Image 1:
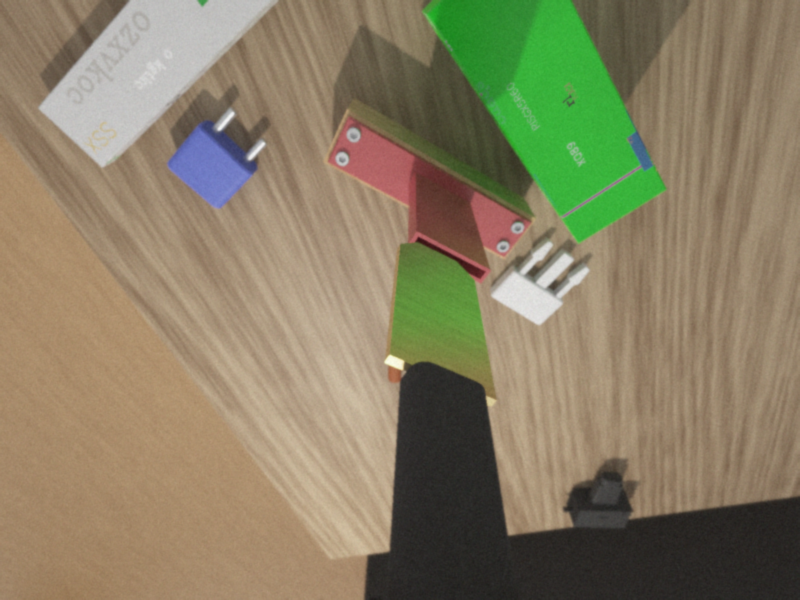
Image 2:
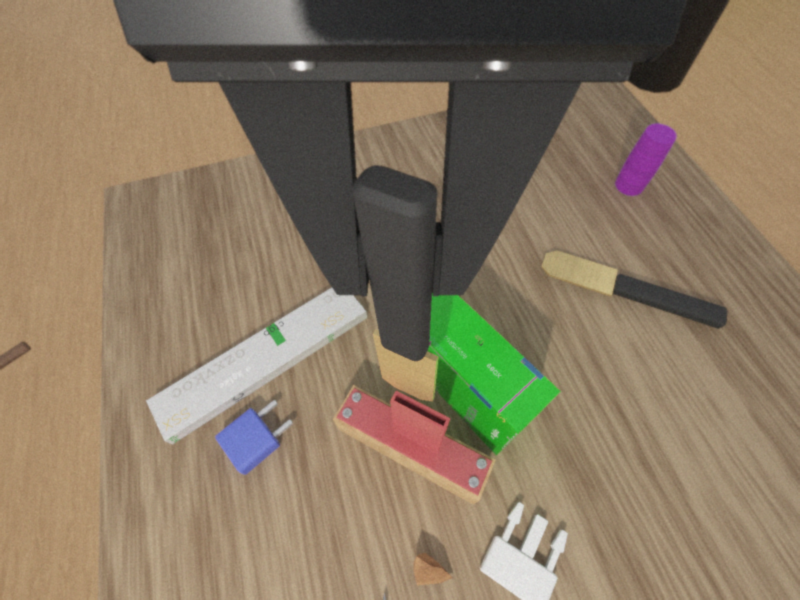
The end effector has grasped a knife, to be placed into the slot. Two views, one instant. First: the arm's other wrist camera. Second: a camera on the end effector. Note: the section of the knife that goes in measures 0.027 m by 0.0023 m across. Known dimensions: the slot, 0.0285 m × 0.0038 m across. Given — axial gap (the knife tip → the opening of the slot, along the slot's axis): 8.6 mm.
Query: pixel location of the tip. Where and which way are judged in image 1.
(435, 253)
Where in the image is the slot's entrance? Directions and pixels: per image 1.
(450, 258)
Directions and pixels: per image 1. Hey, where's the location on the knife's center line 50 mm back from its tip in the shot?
(440, 352)
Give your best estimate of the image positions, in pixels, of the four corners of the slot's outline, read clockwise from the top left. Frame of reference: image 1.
(418, 236), (486, 271), (480, 279), (412, 244)
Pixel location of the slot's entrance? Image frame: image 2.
(419, 409)
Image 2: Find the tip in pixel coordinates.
(408, 392)
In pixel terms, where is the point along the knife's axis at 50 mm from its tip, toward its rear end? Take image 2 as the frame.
(405, 354)
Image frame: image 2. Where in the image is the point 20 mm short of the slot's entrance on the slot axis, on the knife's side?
(421, 398)
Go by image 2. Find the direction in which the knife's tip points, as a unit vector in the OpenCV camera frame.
[0.04, 0.49, 0.87]
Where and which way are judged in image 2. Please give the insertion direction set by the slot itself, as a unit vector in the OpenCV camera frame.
[0.01, 0.49, 0.87]
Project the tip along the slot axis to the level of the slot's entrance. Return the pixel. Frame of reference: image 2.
(408, 397)
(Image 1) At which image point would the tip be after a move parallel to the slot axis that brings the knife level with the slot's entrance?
(434, 241)
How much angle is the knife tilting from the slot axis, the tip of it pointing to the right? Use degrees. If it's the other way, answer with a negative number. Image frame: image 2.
+1.4
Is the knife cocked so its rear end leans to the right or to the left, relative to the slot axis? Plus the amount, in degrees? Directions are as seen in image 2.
Left, 1.4°
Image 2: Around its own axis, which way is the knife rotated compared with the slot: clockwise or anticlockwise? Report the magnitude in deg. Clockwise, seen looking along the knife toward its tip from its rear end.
Anticlockwise, 1.6°
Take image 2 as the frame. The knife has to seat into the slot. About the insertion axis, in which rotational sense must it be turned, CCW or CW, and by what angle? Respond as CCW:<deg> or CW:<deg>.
CW:1.6
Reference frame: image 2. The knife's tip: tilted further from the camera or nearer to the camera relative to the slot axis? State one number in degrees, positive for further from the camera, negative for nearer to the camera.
+0.3
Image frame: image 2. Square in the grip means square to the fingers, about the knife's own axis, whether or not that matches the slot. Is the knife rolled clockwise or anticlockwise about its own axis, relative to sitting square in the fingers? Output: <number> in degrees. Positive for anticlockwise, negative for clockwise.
-26.5
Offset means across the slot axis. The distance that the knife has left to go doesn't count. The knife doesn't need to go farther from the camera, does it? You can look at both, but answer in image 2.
No, it doesn't.
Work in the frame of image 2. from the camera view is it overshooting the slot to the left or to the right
to the left
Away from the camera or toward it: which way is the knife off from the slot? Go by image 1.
toward
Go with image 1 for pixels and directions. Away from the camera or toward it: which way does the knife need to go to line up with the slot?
away
